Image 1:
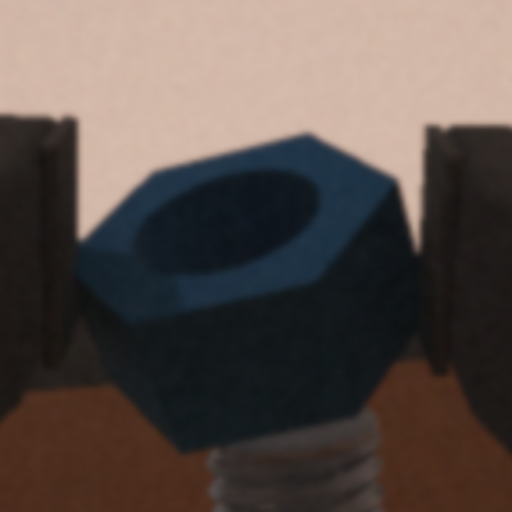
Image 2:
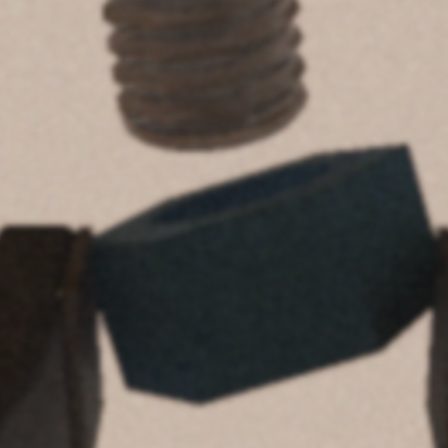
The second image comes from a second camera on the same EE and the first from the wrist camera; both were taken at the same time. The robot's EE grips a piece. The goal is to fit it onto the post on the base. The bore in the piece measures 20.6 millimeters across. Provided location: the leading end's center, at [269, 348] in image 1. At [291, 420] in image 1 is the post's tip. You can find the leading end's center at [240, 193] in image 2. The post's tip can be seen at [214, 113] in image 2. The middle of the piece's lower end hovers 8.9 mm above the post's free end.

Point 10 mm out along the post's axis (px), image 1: [284, 335]
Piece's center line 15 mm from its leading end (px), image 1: [231, 235]
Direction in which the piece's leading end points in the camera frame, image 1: [0.27, 0.83, 0.49]
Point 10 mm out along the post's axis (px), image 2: [225, 198]
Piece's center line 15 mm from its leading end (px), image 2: [281, 324]
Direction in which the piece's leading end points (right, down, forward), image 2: [-0.29, -0.93, -0.22]
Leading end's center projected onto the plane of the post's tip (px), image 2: [231, 116]
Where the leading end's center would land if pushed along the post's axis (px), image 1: [275, 424]

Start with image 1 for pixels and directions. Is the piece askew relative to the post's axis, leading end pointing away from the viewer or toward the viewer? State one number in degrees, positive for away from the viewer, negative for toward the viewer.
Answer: 19

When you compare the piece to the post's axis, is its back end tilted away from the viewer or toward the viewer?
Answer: Toward

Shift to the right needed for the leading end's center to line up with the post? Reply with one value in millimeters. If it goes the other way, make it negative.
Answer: 1.8

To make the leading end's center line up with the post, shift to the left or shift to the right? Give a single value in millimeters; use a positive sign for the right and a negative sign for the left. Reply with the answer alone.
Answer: 1.8

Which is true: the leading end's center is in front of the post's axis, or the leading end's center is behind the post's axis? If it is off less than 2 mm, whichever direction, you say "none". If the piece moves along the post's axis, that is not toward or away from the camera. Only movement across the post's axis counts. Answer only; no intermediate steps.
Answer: none

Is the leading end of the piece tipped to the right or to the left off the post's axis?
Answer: Right

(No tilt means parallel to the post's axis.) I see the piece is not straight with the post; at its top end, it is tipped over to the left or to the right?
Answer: It is tipped to the left.
